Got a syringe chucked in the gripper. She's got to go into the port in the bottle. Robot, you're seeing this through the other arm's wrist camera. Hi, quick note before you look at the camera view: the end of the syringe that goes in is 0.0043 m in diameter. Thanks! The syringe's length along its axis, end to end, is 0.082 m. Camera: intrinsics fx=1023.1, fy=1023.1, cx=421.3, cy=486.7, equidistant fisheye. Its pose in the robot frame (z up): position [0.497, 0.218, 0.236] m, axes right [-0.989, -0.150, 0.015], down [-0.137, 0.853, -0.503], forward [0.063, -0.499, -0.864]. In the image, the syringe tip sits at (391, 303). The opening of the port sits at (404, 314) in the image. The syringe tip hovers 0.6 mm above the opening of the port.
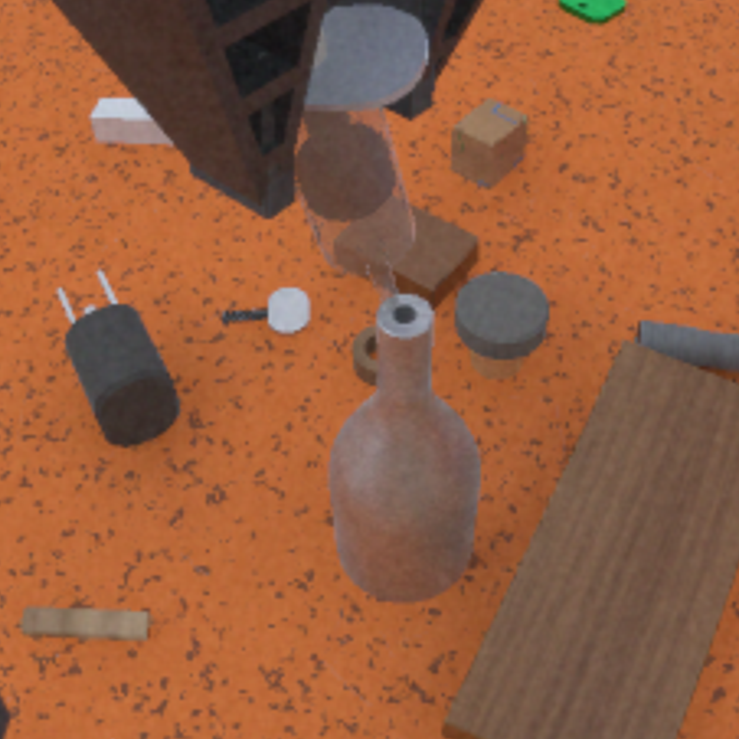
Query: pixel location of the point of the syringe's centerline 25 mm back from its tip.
(365, 229)

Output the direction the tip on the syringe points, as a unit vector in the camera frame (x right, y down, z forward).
[0.14, 0.33, 0.93]

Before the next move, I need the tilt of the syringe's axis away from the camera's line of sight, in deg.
31

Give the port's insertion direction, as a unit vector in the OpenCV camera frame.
[-0.01, 0.50, 0.86]

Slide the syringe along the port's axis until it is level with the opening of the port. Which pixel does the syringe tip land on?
(391, 305)

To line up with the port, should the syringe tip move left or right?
Right

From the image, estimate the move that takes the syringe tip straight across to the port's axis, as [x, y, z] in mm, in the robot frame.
[-2.8, 1.7, 0.0]

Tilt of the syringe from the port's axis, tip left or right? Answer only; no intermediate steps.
Right

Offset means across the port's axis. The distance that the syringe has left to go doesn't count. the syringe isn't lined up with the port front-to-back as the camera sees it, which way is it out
back, away from the camera

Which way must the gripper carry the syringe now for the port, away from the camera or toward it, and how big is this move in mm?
Toward the camera, 2 mm.

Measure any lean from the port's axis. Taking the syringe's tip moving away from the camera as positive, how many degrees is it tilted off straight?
11°

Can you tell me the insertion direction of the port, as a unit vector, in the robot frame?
[0.00, 0.00, -1.00]

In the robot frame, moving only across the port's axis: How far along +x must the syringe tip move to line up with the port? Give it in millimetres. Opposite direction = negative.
-3

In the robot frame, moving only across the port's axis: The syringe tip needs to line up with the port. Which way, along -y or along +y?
+y

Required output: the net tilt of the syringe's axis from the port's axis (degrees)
14
